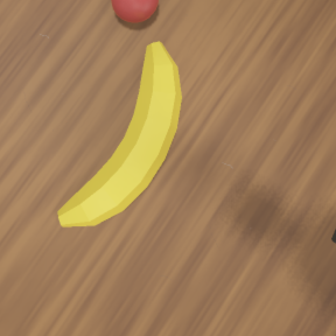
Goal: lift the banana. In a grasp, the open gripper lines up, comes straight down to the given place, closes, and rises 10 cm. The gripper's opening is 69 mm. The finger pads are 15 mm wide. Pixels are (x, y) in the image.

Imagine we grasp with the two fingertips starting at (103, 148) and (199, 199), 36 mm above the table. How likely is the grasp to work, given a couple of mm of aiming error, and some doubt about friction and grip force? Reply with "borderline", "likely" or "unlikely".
unlikely
